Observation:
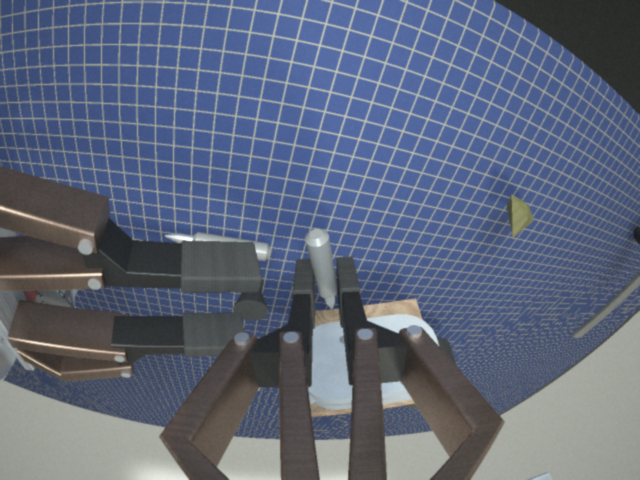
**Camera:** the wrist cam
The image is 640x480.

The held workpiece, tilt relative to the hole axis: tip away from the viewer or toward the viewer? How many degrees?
4° away

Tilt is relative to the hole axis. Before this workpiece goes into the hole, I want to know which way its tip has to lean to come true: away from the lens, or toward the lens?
Toward the lens

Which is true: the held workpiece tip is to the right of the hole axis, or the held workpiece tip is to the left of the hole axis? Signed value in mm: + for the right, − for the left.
-5.4

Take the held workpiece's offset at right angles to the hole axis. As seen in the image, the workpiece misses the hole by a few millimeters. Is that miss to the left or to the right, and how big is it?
To the left, 5.4 mm

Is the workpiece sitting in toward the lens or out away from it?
out

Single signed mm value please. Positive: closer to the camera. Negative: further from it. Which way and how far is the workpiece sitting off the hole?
-5.6

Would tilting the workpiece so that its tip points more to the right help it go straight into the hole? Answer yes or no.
no

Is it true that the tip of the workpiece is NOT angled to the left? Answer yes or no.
yes

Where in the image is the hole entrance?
[344, 339]

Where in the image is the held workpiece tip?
[331, 308]

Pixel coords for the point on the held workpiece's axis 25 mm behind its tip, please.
[325, 280]

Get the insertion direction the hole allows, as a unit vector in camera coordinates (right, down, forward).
[0.09, 0.73, 0.68]

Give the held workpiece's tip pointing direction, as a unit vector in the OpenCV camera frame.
[0.14, 0.67, 0.73]

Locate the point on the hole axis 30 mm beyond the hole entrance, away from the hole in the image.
[342, 308]

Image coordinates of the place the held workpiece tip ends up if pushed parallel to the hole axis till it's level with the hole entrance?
[334, 331]

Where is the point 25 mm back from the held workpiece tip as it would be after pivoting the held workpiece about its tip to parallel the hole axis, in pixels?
[328, 277]

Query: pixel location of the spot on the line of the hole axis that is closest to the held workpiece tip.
[343, 316]
